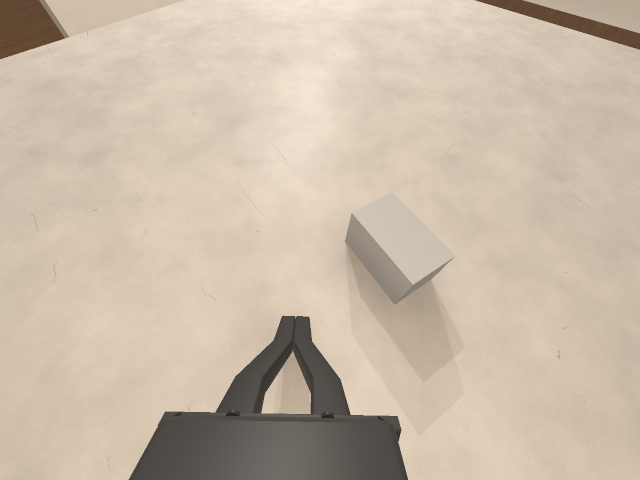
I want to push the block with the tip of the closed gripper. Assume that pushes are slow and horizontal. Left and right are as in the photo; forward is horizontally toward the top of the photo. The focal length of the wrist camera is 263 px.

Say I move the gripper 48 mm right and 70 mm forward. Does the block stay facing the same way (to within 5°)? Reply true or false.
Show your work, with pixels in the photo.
The push goes from (295, 321) to (361, 230).
In the photo, it goes mostly up.
The center of mass is at (393, 247). Projected to the push's height, it's at (390, 252).
The push's line passes left of the center of mass.
Pushing up, left of the center of mass, turns it clockwise.
Answer: false
